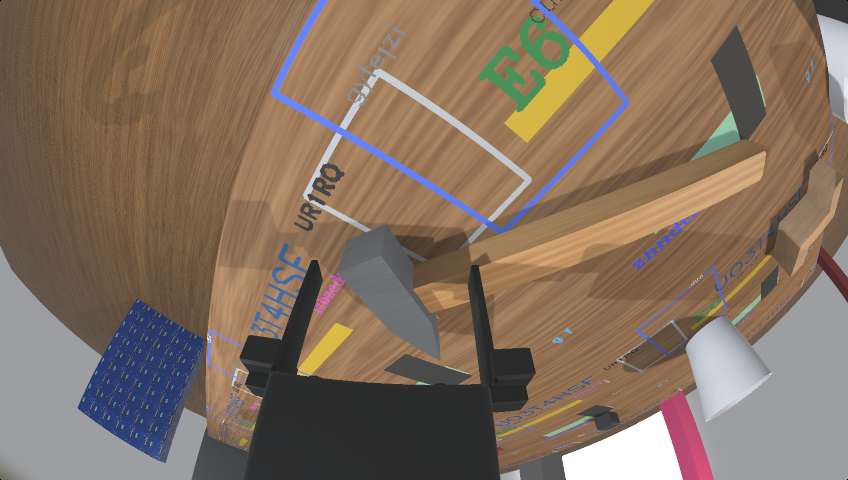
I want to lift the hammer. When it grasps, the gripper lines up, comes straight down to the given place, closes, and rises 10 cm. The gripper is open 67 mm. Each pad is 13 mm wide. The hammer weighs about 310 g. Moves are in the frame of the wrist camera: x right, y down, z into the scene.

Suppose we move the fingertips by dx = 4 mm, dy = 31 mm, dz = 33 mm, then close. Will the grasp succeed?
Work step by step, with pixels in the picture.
Open fingertips: [349, 317] and [467, 321]
Their height above the table: 9 mm
Way in: clear.
The fingers overlap it by 13 mm from their tips.
Width at the pads: 23 mm
Once gripped, the pads press on it about 15° from head-on.
Weight: about 310 g
Center of mass: [430, 286], 30 mm horizontally from the middle of where it's gripped
The pads can hold that.
Answer: Yes

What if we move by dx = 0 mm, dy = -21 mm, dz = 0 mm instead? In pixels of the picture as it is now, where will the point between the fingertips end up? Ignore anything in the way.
[393, 224]

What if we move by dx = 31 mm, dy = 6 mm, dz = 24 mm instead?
[457, 280]

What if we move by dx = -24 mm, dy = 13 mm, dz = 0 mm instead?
[341, 300]

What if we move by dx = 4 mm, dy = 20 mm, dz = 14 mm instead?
[405, 310]

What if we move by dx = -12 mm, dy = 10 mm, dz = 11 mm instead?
[370, 289]

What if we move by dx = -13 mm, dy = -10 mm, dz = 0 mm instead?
[365, 250]
